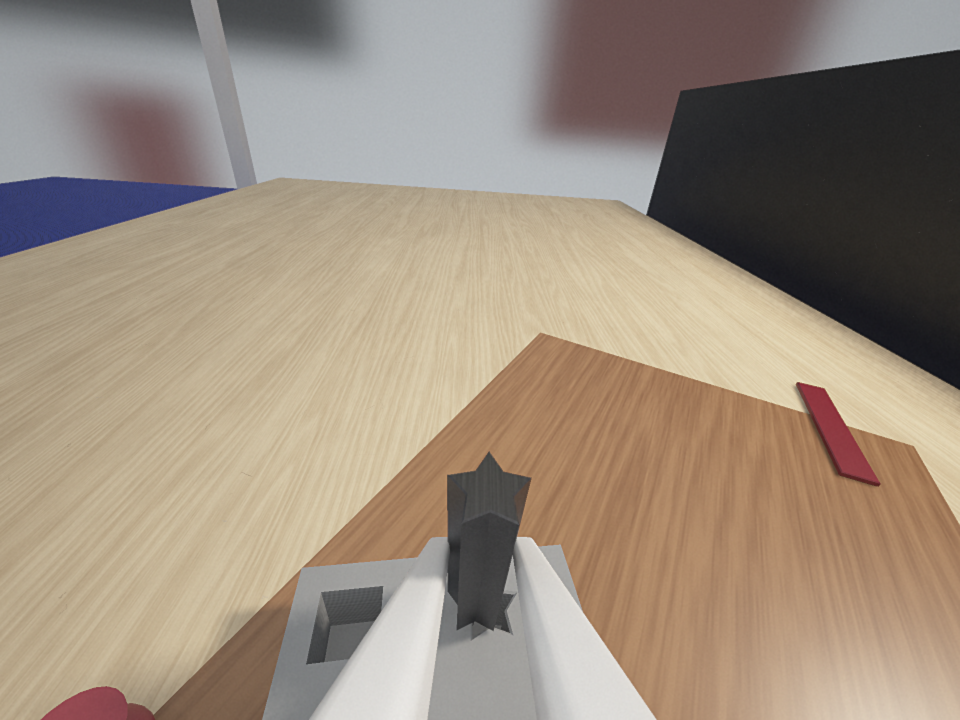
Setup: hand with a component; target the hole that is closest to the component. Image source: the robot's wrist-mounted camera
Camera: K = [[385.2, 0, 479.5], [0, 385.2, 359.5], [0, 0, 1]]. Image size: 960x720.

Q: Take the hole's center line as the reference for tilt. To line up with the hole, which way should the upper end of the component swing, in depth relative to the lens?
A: Away from the lens
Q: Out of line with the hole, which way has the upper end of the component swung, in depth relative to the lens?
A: Toward the lens
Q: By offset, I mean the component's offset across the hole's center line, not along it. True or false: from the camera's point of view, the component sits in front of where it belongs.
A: True
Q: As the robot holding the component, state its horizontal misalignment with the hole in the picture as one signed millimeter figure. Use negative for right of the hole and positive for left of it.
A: +4.5 mm
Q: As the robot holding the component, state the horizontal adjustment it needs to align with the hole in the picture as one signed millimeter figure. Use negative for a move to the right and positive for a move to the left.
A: -4.5 mm
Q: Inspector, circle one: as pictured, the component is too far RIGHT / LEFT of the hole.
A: Left
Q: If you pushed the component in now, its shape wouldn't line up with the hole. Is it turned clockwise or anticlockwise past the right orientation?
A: It's turned clockwise past it.
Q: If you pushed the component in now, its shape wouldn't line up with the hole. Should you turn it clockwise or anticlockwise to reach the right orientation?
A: Turn it anticlockwise.
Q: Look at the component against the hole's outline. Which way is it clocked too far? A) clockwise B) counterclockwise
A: A
